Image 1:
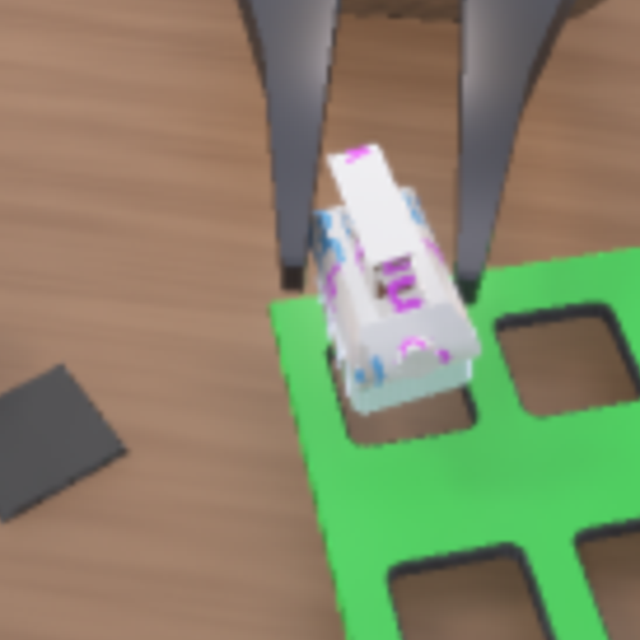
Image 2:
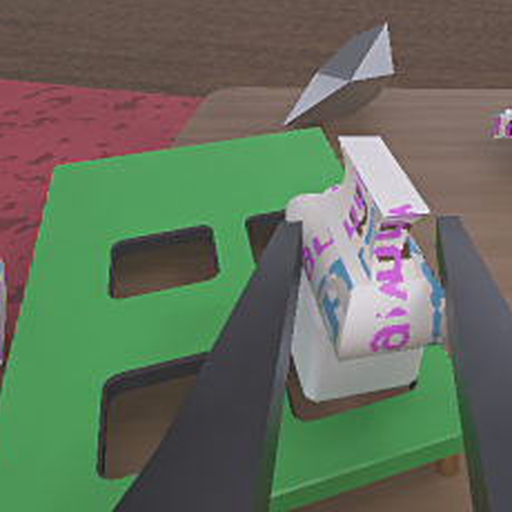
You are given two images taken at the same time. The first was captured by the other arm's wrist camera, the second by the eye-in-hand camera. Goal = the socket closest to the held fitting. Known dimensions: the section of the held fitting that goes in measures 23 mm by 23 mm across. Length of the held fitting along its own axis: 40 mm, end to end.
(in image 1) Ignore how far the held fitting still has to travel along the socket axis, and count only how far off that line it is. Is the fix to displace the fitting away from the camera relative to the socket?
No
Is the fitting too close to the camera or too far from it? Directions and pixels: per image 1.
Too far
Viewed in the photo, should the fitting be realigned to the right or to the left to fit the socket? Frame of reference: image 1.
Right
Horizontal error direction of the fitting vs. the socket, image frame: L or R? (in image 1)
L
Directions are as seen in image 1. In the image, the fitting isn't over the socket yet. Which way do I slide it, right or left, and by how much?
Right, 1 mm
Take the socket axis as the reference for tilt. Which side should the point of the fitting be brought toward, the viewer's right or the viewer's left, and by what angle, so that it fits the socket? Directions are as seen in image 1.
The viewer's left, 10°
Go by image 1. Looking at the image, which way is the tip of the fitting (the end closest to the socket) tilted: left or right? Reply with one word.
right
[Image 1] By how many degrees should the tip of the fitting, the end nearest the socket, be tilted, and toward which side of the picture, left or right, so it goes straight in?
10° to the left
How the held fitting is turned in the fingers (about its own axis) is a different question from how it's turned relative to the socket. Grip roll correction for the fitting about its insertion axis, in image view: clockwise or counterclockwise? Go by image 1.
clockwise
